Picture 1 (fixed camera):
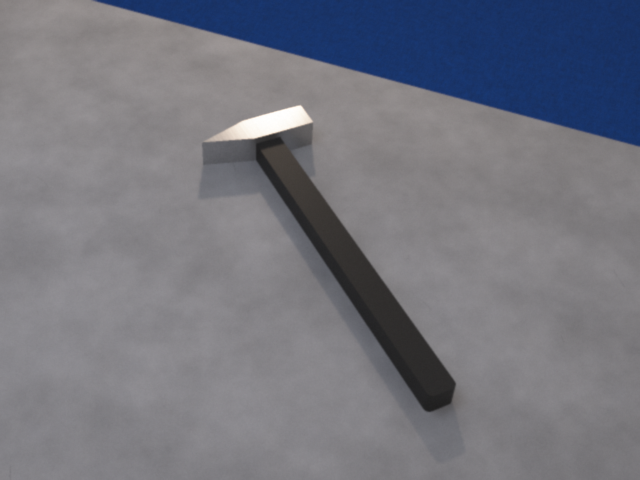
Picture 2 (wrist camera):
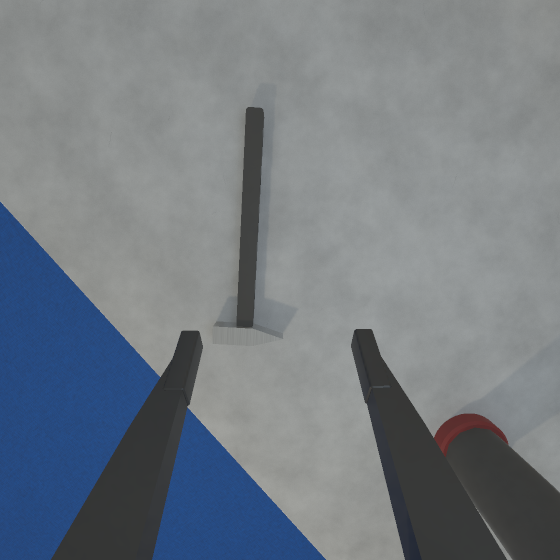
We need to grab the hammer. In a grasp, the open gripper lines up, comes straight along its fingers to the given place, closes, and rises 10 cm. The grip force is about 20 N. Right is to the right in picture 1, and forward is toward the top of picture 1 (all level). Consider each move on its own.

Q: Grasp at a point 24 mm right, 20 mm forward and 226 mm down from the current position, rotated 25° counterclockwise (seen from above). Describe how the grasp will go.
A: It swings in the fingers, since they grip too far from its center of mass.

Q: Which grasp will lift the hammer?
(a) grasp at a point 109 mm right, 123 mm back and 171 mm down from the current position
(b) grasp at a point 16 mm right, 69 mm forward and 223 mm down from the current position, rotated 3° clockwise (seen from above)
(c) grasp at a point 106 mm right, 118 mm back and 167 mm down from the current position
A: (b)

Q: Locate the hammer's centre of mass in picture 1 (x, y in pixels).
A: (277, 154)
